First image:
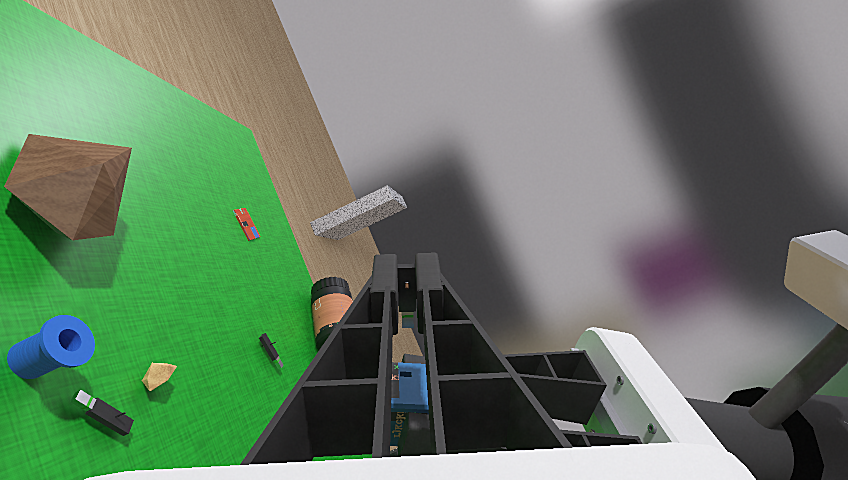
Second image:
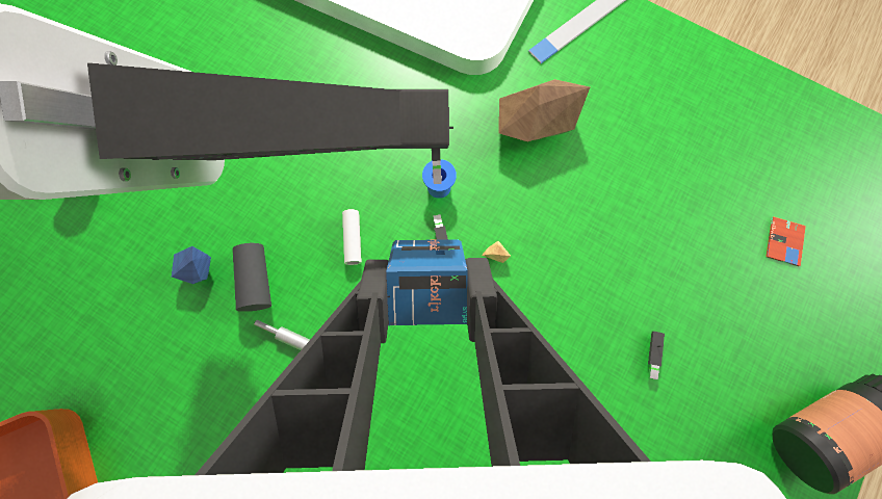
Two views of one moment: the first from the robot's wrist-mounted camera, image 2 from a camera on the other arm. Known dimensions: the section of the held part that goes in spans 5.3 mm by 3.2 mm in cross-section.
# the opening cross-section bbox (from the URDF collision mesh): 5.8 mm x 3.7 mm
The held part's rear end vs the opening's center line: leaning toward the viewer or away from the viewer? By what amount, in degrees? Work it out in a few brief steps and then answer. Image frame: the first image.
If it were straight, the held part would be seen about 56° from end-on
It's seen about 53° from end-on
Its rear end leans 56 - 53 = 3° toward the viewer, so its tip points away from the viewer
Answer: toward, 3°

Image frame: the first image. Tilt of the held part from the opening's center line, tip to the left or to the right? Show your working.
Tip at [407, 326]
30 mm back along its center line: [406, 269]
If it were straight, that would be at [416, 268]
The difference has a component of 9.5 px to the left
At about 2.33 px/mm, that's 9.5 / 2.33 = 4.1 mm
Its rear end leans asin(4.1 / 30) = 8° that way, so its tip points to the right
Answer: right

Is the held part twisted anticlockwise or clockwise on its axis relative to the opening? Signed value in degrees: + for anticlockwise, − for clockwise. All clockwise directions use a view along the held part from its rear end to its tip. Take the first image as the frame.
-2

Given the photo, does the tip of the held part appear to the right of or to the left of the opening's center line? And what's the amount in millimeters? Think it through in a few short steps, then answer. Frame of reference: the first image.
Tip at [407, 326], opening at [405, 374]
Gap along the axis ≈ 28.5 mm
Pushed straight in, it lands at [400, 375]
Its miss has a component of 4.8 px to the left
Scale that way ≈ 2.07 px/mm
Offset = 4.8 / 2.07 = 2.3 mm
Answer: left, 2.3 mm

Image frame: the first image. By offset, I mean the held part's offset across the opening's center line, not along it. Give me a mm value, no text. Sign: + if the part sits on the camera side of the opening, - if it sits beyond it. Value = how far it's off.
1.2

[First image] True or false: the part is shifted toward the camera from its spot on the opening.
True

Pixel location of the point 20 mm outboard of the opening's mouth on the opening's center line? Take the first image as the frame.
[410, 340]

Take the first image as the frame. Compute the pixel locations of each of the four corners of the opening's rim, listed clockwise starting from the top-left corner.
[399, 371], [411, 372], [411, 377], [399, 376]

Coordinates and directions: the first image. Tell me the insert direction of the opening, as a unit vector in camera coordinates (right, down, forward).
[-0.14, 0.90, 0.41]

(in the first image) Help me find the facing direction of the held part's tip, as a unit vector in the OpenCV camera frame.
[0.00, 0.89, 0.46]

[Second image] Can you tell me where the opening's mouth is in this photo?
[440, 252]

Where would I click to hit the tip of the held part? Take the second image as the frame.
[437, 183]

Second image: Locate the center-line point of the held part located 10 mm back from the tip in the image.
[436, 158]

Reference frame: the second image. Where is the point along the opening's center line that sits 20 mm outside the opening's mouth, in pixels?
[440, 205]

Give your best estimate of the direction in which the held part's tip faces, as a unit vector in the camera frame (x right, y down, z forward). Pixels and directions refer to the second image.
[0.05, 0.98, 0.19]

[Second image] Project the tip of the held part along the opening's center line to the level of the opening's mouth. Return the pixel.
[438, 250]
